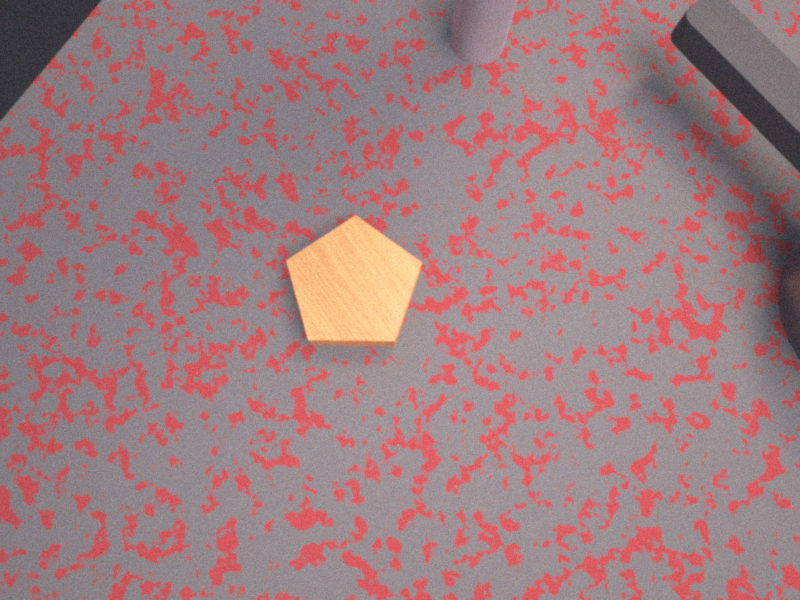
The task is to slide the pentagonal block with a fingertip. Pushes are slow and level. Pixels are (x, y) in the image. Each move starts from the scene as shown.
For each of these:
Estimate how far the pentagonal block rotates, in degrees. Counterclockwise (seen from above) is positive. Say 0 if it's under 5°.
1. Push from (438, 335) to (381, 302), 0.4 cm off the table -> 0
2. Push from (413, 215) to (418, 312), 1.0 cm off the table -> -33
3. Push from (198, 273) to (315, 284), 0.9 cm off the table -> 0
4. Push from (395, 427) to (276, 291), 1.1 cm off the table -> -34
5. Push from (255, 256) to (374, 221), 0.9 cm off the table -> -15
